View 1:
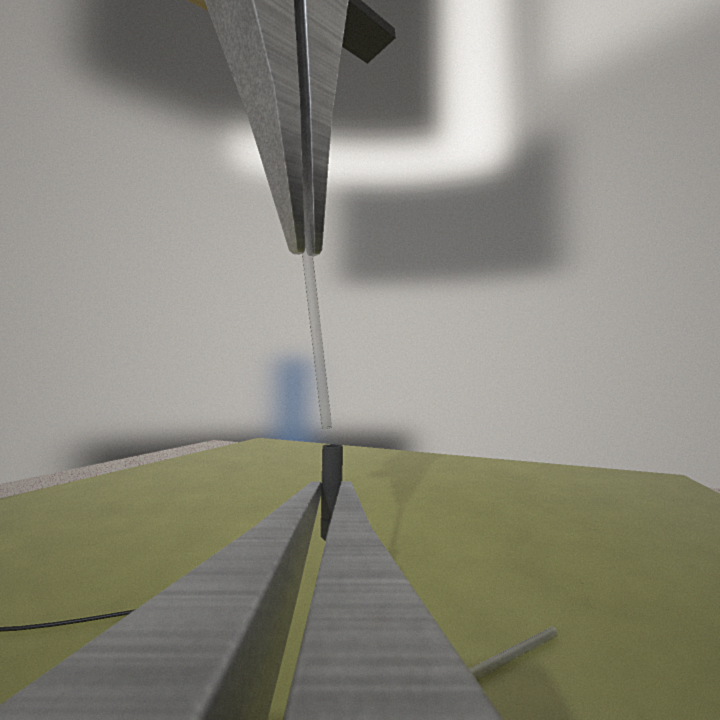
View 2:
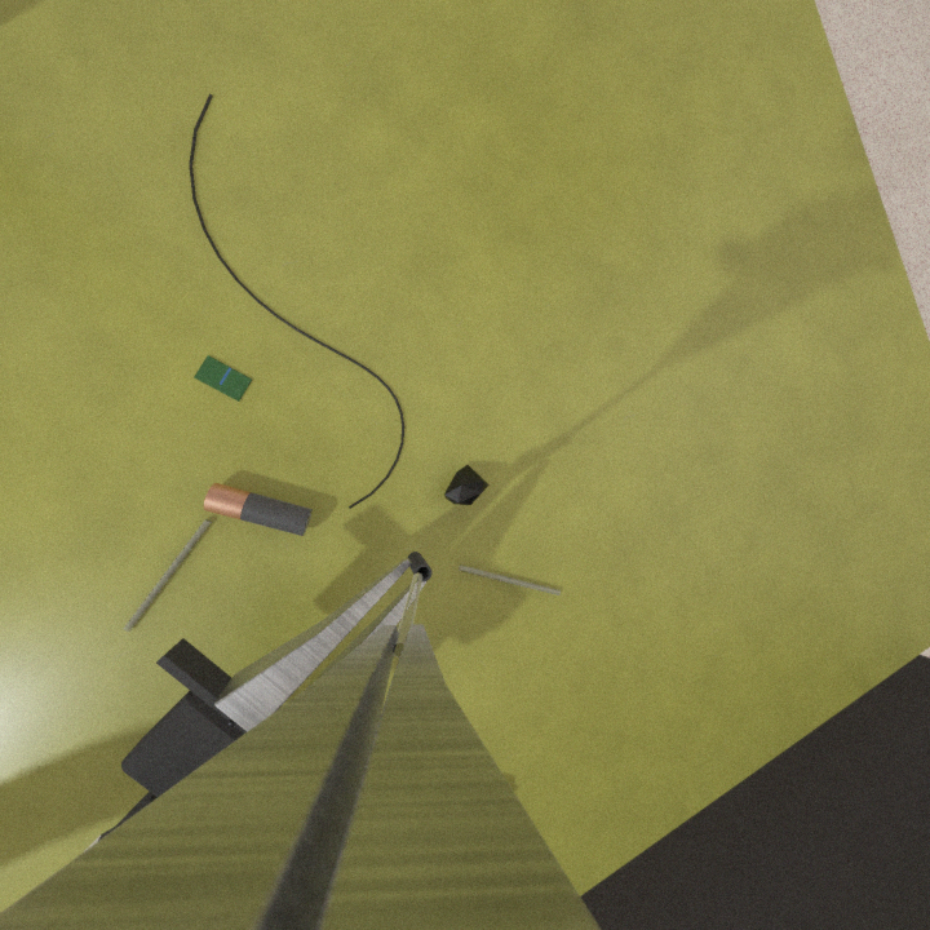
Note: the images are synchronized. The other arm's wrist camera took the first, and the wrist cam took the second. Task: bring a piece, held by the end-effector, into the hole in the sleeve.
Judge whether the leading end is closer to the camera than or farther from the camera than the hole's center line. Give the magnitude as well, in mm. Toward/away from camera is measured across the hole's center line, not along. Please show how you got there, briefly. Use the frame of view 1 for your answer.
View 1: leading end at x=326, y=427, hole at x=332, y=445
View 2: leading end at x=418, y=577, hole at x=423, y=573
Let g be the gap along the axis, d the offset away from view 1's camera, and s the offset to the right in view 1
s ≈ -2.8 mm
In view 1 it looks 8.1 mm out along the axis: 0.99 g + 0.17 d = 8.1
In view 2 it looks -3.5 mm across the axis (right is positive): 0.94 d + 0.35 s = -3.5
Solving: g = 8.6 mm, d = -2.7 mm
=> Closer, 2.7 mm
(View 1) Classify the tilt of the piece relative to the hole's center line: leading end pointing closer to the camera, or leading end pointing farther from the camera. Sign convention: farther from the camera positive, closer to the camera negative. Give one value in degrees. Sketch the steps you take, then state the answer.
If it were straight, the piece would be seen about 83° from end-on
It's seen about 76° from end-on
Its tail end leans 83 - 76 = 7° closer to the camera, so its leading end points farther from the camera
=> 7
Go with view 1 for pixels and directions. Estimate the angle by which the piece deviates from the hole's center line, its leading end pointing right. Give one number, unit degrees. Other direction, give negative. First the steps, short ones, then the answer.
Leading end at x=326, y=427
50 mm back along its center line: x=314, y=318
If it were straight, that would be at x=329, y=319
The difference has a component of 14.3 px left
At about 2.2 px/mm, that's 14.3 / 2.2 = 6.5 mm
Its tail end leans asin(6.5 / 50) = 7° that way, so its leading end points right
=> 7
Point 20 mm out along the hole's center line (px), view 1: x=333, y=402
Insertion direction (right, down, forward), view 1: [-0.01, 1.00, -0.08]
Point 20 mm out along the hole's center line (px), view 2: x=428, y=581
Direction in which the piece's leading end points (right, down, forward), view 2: [-0.05, 0.00, 1.00]
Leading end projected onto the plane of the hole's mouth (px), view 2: x=416, y=574
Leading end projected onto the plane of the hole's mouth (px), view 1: x=326, y=446
